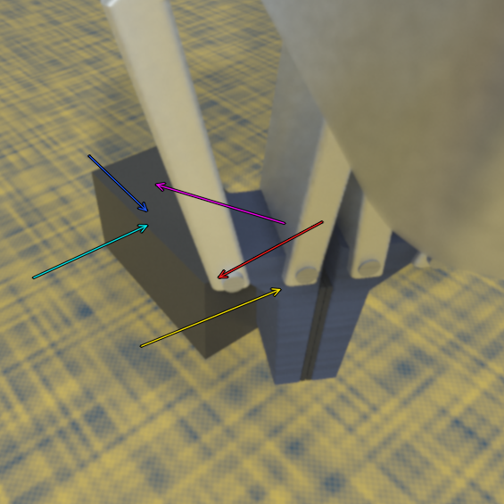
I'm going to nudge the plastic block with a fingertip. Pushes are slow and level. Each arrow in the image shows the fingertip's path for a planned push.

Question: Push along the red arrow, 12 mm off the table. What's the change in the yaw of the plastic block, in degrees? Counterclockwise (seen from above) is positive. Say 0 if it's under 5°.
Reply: -34
